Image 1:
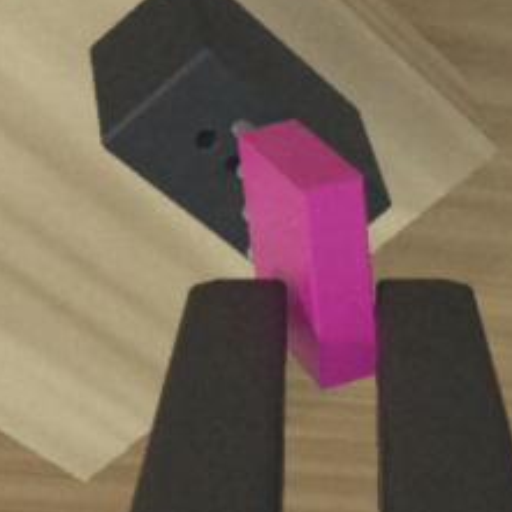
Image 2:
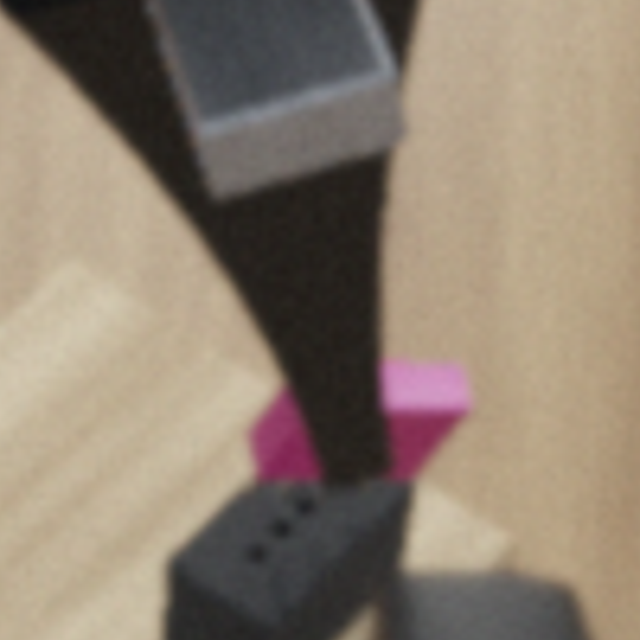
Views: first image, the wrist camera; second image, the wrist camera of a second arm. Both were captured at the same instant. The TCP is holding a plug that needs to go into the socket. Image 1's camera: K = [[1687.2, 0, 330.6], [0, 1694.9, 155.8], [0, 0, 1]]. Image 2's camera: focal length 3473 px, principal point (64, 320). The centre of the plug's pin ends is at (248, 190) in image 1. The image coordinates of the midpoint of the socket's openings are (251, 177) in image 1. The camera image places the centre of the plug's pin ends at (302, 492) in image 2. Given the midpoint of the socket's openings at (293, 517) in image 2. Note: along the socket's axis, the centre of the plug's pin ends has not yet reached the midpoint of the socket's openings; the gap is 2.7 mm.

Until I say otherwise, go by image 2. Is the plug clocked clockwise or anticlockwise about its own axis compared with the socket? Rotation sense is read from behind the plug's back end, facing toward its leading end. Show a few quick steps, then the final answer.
Across its leading end, its midline runs from (241, 491) to (362, 492)
Matched to the socket, that would run from (262, 529) to (341, 455)
So it's rolled about 40° clockwise
Answer: clockwise
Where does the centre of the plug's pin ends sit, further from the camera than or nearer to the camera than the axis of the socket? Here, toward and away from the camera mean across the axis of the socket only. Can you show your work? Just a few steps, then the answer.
Image 2: leading end at (302, 492), socket at (293, 517)
Image 1: leading end at (248, 190), socket at (251, 177)
Let g be the gap along the axis, d the offset away from image 2's camera, and s the offset to the right in image 2
s ≈ 0.5 mm
In image 2 it looks 2.3 mm out along the axis: 0.61 g + 0.79 d = 2.3
In image 1 it looks 0.9 mm out along the axis: 0.6 g - 0.36 d - 0.71 s = 0.9
Solving: g = 2.6 mm, d = 0.9 mm
Answer: further
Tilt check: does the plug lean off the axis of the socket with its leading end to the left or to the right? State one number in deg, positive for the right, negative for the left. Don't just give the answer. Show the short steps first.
Leading end at (302, 492)
10 mm back along its center line: (344, 439)
If it were straight, that would be at (310, 420)
The difference has a component of 35.5 px to the right
At about 11.65 px/mm, that's 35.5 / 11.65 = 3.0 mm
Its back end leans asin(3.0 / 10) = 17° that way, so its leading end points to the left
Answer: -17
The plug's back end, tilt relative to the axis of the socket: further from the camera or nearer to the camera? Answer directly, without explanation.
nearer
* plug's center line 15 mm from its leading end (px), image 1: (317, 260)
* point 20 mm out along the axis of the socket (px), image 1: (293, 343)
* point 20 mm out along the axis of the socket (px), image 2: (309, 373)
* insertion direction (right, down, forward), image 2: [-0.02, 0.65, 0.76]
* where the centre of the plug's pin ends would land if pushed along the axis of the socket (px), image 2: (300, 510)
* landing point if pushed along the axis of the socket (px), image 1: (243, 170)
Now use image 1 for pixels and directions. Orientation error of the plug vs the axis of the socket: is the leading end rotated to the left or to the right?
left
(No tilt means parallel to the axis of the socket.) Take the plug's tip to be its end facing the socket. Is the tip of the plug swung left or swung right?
It's swung left.
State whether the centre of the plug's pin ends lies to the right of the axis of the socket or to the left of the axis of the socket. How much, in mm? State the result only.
left, 0.5 mm
